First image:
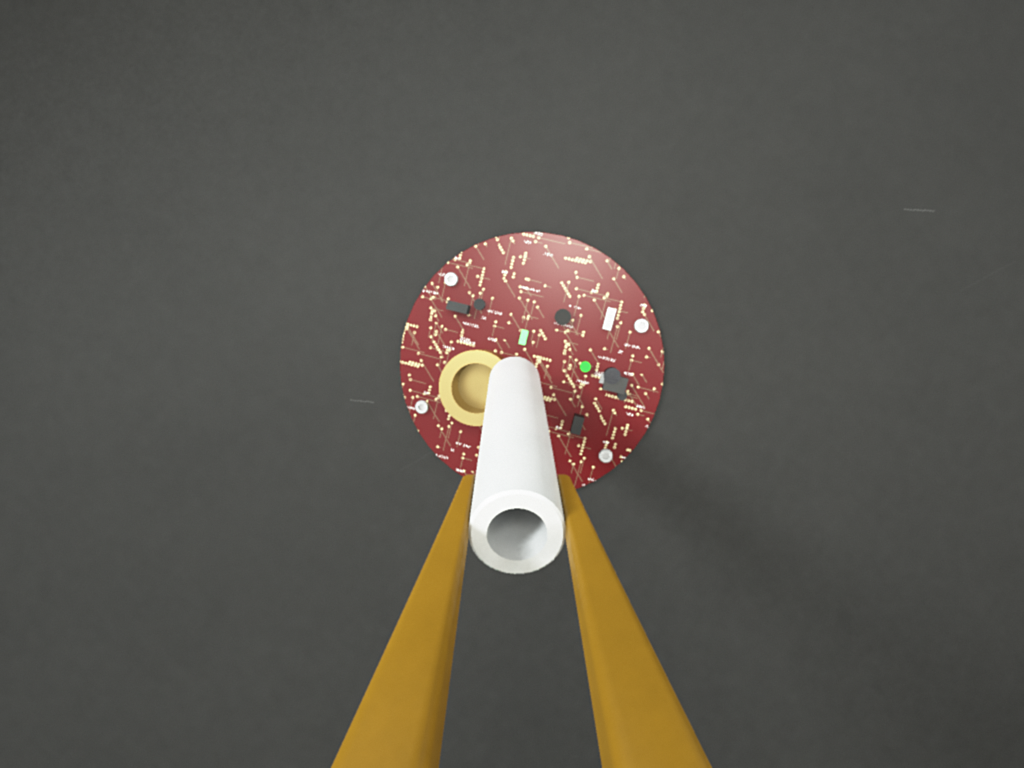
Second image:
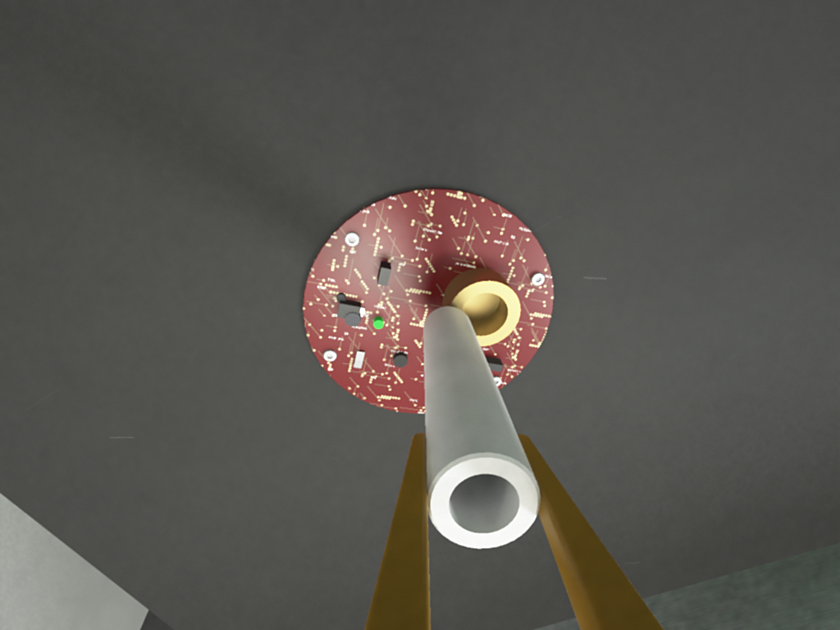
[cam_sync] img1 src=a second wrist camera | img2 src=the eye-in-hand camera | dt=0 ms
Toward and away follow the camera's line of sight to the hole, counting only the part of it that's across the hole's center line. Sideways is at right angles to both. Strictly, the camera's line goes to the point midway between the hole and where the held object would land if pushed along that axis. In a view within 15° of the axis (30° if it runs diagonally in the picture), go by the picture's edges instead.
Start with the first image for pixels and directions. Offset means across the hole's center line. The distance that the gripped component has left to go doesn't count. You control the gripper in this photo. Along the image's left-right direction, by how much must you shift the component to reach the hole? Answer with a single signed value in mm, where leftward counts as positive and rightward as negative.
+18.5 mm
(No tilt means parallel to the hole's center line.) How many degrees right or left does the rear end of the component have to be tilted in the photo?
5.8° left.
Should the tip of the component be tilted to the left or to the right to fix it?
The tip should be tilted to the right.
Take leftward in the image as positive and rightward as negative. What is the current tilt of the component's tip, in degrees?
5.8°
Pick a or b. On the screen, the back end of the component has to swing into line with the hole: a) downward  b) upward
b
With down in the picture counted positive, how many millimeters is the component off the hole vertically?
-4.0 mm
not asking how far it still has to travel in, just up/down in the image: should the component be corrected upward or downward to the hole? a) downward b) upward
a
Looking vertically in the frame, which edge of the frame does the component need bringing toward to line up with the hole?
The bottom edge
